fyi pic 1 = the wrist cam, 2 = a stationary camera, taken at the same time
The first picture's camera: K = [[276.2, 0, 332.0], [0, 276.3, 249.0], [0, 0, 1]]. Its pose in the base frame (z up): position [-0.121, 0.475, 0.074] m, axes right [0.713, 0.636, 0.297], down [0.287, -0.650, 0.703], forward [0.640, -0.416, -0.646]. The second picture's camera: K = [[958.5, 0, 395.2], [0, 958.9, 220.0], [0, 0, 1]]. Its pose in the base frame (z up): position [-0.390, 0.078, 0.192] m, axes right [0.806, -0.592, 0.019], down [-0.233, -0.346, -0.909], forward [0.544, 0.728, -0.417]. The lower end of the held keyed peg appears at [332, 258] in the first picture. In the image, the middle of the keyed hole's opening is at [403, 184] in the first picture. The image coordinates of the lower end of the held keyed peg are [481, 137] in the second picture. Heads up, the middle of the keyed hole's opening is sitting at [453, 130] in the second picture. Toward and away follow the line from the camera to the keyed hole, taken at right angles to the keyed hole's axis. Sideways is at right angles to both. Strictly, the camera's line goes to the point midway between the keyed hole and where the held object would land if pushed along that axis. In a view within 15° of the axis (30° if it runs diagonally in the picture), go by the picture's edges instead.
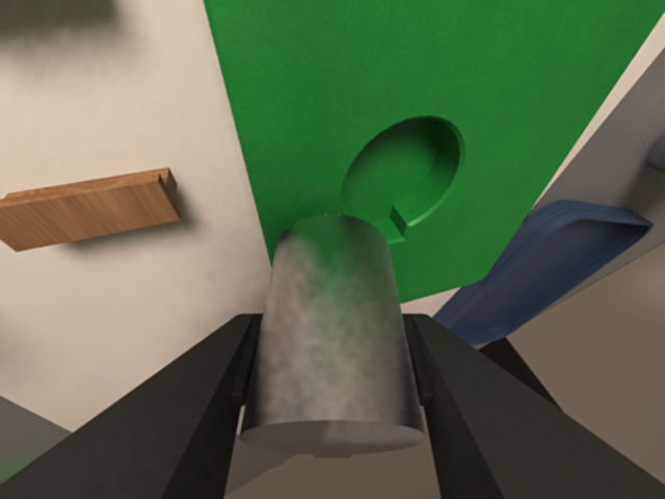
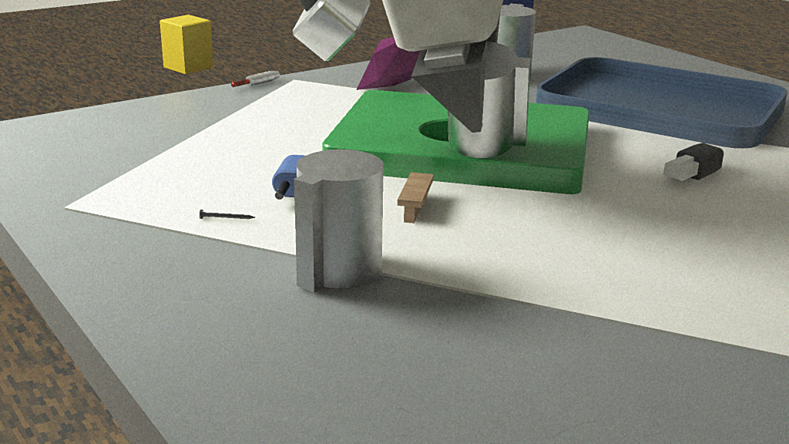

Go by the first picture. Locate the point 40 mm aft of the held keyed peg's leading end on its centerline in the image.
[332, 396]
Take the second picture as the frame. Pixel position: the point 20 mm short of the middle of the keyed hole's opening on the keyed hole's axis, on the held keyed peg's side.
[454, 95]
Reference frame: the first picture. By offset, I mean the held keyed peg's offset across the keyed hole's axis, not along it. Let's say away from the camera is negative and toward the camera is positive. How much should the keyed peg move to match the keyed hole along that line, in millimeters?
+6.1 mm
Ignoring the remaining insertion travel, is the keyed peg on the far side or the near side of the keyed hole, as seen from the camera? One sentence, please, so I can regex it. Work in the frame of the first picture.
It is on the far side.
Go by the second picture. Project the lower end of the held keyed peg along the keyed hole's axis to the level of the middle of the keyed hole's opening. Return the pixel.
[481, 147]
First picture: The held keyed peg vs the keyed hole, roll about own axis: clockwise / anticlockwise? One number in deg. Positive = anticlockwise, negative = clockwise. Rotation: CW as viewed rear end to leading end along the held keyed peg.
0.0
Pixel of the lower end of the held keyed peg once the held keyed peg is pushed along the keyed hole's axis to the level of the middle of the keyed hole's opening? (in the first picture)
[327, 246]
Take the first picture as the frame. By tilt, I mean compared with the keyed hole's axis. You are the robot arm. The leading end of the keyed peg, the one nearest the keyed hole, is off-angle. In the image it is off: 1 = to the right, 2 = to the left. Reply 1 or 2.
1
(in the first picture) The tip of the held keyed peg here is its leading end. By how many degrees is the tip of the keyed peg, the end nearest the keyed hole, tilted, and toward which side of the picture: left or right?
15.0° to the right
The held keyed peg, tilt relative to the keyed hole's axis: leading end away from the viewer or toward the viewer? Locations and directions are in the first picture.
away
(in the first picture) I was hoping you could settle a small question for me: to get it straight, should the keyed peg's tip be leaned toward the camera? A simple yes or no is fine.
Yes
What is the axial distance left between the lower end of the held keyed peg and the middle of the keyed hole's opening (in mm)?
5.4 mm
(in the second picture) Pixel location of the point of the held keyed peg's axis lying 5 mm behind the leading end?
[481, 130]
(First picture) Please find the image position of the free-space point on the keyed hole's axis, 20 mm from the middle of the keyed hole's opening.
[441, 229]
